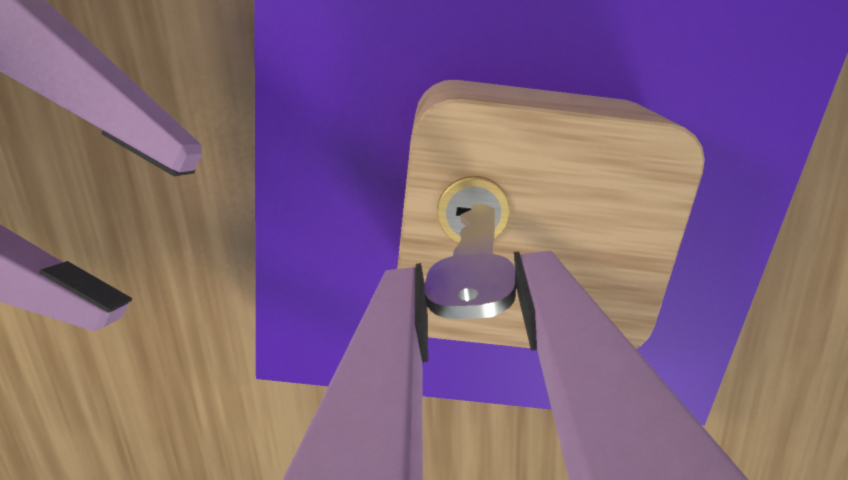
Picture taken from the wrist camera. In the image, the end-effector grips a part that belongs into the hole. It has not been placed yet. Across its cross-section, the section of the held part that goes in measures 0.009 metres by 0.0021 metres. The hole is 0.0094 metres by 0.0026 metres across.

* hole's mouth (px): (473, 213)
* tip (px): (477, 207)
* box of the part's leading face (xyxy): [472, 203, 483, 211]
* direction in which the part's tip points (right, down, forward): [0.13, -0.52, 0.85]
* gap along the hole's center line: 5.1 mm
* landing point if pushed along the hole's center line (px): (476, 201)
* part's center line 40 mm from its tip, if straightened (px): (492, 276)
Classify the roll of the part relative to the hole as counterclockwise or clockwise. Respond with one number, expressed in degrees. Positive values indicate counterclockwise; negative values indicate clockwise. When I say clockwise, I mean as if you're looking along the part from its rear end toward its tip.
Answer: +14
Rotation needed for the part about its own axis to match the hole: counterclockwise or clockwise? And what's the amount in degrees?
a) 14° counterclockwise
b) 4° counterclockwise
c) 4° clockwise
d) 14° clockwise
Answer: d
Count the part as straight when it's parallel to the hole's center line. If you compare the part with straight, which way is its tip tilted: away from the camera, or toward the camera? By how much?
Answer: Toward the camera, 7 degrees
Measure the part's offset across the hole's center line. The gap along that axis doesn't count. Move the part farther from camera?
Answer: Yes
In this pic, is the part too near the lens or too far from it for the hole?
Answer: Too near
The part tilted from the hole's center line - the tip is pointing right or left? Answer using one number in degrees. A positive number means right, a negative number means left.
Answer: +8
